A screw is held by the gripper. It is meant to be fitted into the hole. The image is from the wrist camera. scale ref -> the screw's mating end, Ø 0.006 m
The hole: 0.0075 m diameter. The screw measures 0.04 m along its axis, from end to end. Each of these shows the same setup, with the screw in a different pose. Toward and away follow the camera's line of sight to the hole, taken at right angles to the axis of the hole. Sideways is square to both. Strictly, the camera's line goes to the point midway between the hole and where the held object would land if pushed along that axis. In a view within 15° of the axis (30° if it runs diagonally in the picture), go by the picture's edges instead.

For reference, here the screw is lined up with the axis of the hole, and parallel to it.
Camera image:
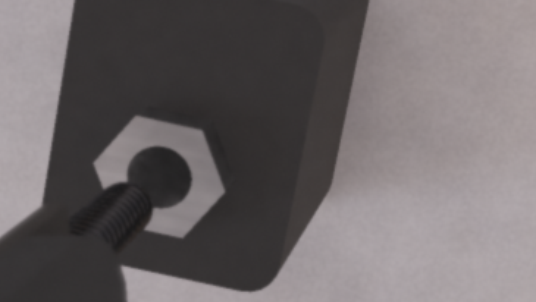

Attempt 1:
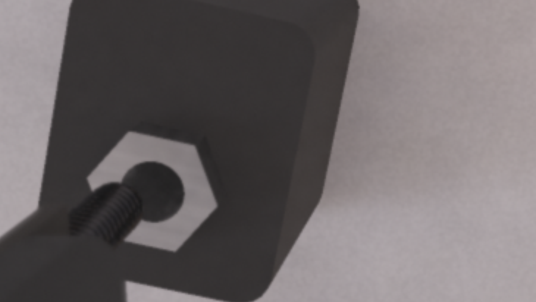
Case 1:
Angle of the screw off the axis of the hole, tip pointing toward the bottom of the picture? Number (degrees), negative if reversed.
0
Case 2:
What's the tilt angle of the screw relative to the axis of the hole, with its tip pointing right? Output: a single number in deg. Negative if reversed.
-1
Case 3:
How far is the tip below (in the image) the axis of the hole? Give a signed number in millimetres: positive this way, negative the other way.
-2.2

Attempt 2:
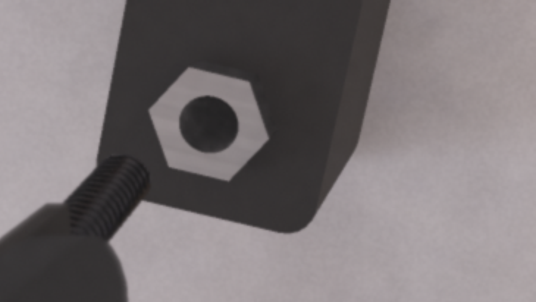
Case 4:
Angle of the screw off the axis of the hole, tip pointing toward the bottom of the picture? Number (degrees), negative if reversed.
-6
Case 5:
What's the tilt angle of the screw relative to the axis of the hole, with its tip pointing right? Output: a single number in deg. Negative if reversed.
0
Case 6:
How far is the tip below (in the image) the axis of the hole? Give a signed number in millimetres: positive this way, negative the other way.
-0.4

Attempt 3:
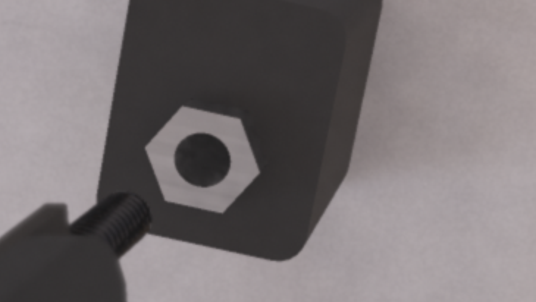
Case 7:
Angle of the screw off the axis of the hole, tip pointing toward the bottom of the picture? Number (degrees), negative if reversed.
2
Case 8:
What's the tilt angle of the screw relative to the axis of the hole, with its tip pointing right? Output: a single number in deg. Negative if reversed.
0
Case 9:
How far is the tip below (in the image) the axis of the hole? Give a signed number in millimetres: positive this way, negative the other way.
-2.7

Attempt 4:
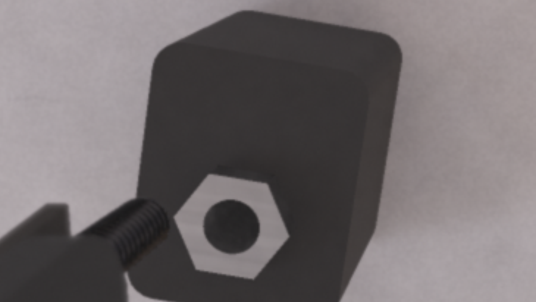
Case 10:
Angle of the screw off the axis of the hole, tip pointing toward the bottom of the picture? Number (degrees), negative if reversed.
2
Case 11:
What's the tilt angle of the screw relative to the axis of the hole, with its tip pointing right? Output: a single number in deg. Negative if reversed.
3
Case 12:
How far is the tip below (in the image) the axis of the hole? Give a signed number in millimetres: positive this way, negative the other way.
-9.7

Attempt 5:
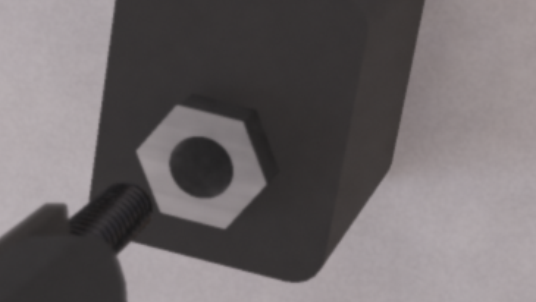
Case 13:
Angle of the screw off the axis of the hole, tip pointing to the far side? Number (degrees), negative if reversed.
7
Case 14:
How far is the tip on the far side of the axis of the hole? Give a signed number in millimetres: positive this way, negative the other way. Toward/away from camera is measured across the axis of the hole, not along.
4.6

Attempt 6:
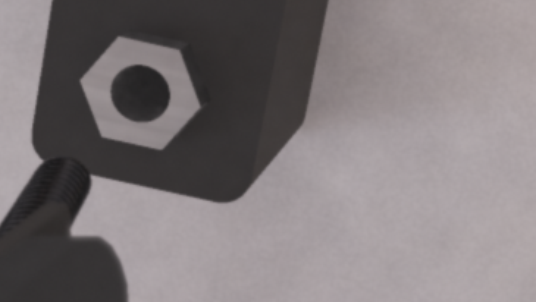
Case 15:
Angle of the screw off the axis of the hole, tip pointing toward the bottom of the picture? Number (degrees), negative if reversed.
-6
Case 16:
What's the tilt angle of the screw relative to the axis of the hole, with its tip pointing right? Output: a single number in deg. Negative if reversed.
-9
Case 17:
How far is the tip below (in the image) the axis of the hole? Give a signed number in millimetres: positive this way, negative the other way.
3.5

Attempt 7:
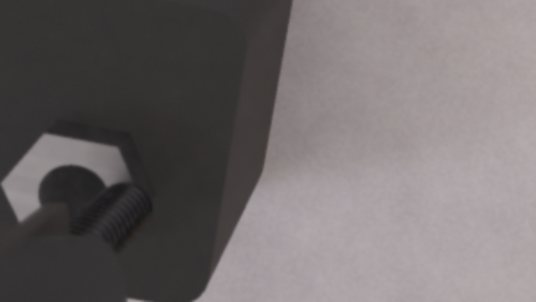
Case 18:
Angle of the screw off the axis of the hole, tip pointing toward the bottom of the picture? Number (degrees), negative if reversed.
6
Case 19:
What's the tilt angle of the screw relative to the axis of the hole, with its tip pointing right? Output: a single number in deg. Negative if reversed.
3
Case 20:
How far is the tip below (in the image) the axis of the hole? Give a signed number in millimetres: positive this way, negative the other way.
0.4
